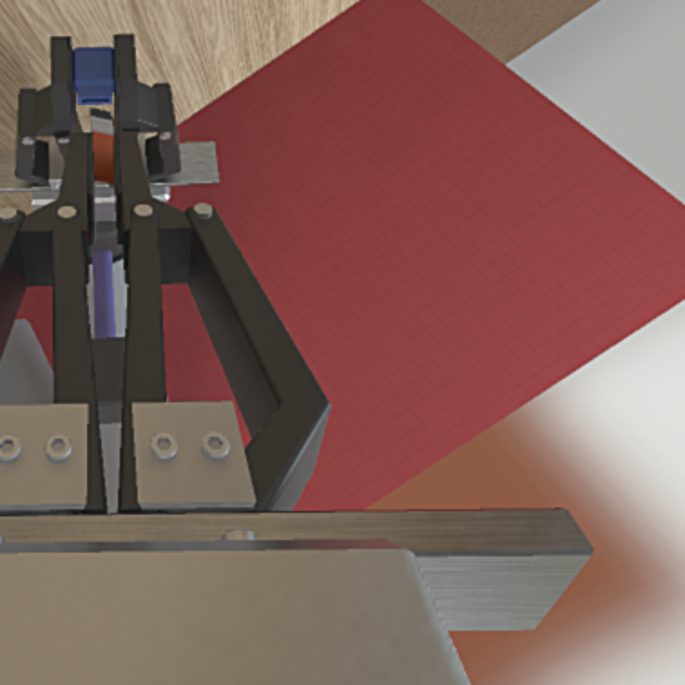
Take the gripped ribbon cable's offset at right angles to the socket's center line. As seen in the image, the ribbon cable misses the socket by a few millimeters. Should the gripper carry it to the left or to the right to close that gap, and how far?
To the left, 1.9 mm
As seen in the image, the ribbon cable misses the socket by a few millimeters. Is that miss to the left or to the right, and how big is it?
To the right, 1.9 mm
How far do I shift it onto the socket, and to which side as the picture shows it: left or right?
1.9 mm to the left
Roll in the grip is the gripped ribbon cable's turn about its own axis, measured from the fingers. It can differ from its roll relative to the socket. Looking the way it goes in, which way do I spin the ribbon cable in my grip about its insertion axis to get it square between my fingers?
Counterclockwise
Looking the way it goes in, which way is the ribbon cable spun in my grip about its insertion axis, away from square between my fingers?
Clockwise
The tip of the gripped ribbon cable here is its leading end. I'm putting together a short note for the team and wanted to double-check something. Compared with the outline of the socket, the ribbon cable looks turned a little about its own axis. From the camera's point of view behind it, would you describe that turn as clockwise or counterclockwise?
Clockwise
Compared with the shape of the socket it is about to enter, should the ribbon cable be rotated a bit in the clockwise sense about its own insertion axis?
No
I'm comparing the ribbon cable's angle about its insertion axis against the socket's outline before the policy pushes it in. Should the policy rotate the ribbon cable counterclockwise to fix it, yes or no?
Yes.
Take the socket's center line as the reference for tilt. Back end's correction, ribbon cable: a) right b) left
b
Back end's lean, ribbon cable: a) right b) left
a
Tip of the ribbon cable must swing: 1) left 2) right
2
